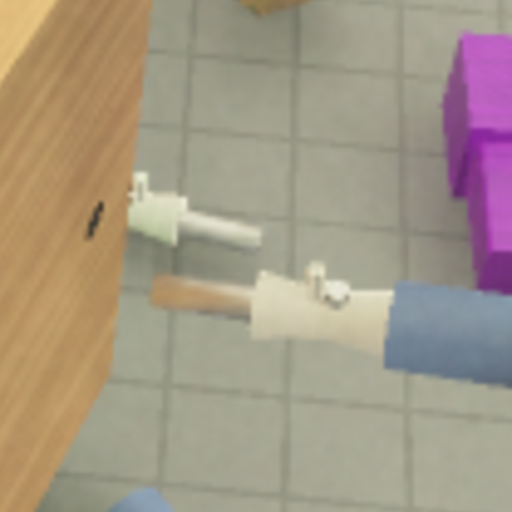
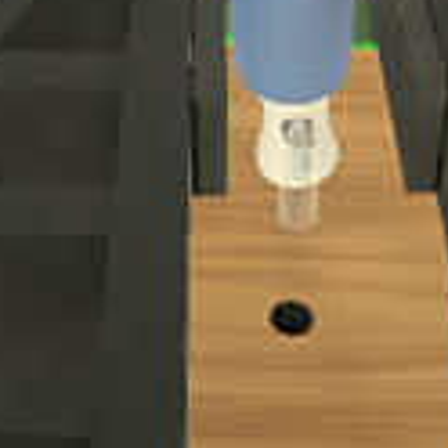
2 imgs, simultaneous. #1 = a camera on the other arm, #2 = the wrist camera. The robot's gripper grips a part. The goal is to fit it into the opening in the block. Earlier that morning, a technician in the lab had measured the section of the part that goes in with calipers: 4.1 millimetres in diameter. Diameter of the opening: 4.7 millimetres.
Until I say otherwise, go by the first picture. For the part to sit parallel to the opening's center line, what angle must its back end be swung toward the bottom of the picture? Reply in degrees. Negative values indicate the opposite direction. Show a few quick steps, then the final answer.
Tip at [155, 289]
30 mm back along its center line: [417, 328]
If it were straight, that would be at [403, 381]
The difference has a component of 54.8 px toward the top of the picture
At about 9.02 px/mm, that's 54.8 / 9.02 = 6.1 mm
Its back end leans asin(6.1 / 30) = 12° that way, so its tip points toward the bottom of the picture
So: +12
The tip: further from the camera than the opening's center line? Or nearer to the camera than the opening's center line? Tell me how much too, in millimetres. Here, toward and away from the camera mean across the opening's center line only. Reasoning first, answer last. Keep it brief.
The first picture: tip at [155, 289], opening at [94, 221]
The second picture: tip at [298, 214], opening at [291, 318]
Let g be the gap along the axis, d the offset away from the first picture's camera, and s the offset downward in the first picture
s ≈ 4.9 mm
In the first picture it looks 9.2 mm out along the axis: 0.97 g + 0.22 d = 9.2
In the second picture it looks -1.4 mm across the axis (right is positive): -0.78 d + 0.62 s = -1.4
Solving: g = 8.2 mm, d = 5.7 mm
So: Further, 5.7 mm
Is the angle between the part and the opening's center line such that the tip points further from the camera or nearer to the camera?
Further
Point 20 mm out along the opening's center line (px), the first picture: [260, 282]
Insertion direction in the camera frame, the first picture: [-0.91, -0.34, 0.23]
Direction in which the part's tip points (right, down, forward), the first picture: [-0.95, -0.15, 0.27]
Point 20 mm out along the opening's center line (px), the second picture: [315, 197]
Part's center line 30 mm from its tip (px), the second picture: [293, 38]
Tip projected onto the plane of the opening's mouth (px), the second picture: [289, 261]
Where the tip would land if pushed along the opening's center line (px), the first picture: [90, 265]
